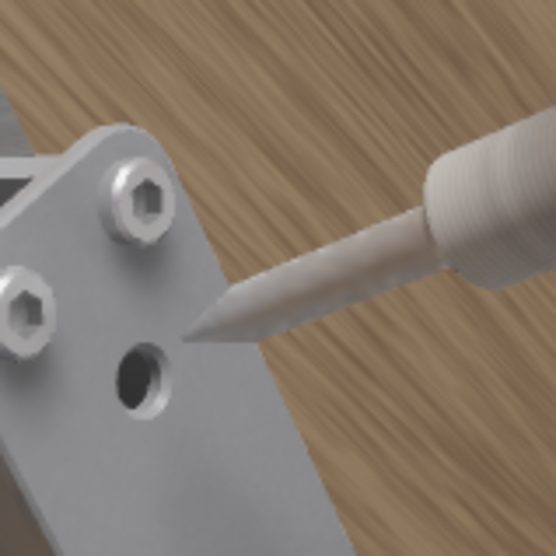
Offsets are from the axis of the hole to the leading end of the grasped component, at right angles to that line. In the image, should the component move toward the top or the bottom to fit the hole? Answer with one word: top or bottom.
bottom

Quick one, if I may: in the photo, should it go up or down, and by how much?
Down, 3.2 mm

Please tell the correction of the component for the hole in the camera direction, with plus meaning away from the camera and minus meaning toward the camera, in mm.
+1.5 mm

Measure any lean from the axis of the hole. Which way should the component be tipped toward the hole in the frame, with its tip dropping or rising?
rising

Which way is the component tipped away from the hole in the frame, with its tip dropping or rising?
dropping

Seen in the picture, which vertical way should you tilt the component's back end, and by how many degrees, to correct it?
Down, 19°
